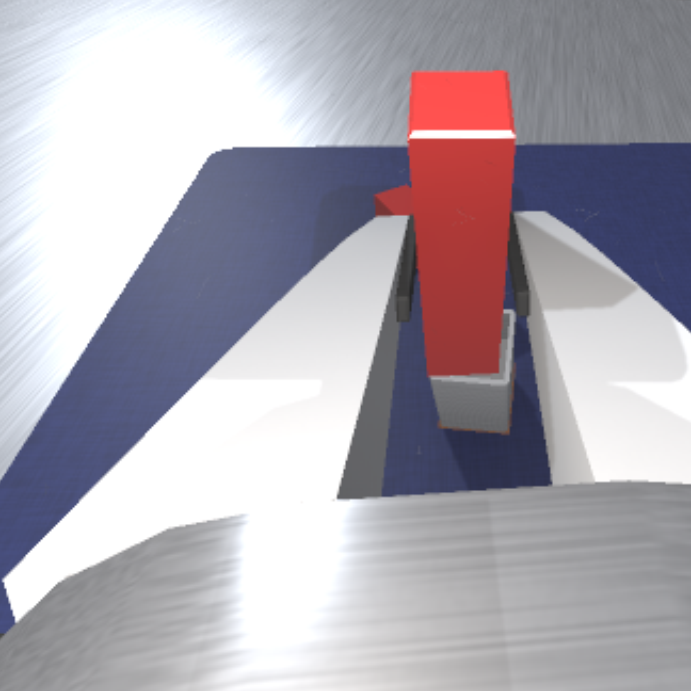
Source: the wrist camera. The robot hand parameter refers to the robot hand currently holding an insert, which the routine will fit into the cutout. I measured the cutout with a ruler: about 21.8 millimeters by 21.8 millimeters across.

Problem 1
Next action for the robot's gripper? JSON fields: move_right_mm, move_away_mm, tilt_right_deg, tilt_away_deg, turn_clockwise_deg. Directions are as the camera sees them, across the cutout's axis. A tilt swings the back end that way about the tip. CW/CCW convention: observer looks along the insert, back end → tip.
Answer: {"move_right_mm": 3.2, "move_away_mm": 9.4, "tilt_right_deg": -3, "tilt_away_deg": -6, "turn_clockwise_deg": 9}
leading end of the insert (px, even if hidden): x=462, y=344
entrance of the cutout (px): x=473, y=343
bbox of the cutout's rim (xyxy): [433, 308, 510, 380]
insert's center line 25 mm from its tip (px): x=462, y=294
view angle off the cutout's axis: 23°
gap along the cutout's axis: 22.5 mm
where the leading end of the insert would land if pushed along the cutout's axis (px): x=466, y=373
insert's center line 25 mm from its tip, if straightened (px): x=457, y=305
